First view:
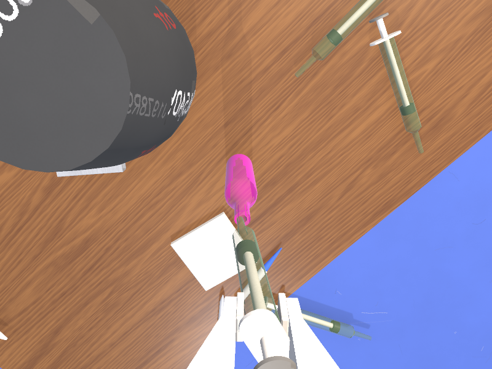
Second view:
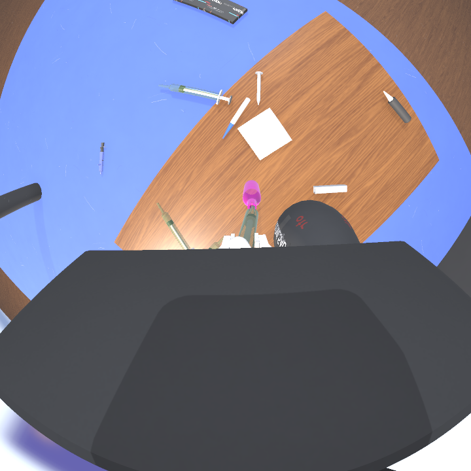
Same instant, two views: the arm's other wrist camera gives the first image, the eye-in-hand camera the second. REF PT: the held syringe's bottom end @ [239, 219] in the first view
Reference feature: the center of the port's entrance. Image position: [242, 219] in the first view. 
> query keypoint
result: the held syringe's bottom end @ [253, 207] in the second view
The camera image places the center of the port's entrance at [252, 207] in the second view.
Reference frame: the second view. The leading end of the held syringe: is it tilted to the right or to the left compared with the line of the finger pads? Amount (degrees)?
Right, 6.5°

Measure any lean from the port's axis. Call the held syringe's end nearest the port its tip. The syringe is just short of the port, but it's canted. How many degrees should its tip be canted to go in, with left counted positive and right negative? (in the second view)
+4.2°

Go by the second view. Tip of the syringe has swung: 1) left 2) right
2

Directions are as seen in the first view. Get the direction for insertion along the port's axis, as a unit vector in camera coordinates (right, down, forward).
[-0.03, -0.31, 0.95]

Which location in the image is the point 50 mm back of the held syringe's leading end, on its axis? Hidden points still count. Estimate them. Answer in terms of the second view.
[249, 226]

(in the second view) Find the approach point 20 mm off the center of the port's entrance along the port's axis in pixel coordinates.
[252, 213]

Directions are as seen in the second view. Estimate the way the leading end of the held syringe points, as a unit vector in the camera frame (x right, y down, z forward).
[0.14, -0.40, 0.90]

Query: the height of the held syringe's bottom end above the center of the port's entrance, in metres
0.0003 m

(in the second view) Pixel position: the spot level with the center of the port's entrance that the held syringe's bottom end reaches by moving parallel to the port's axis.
[253, 207]

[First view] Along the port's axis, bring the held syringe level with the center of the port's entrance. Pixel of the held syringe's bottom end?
[239, 219]
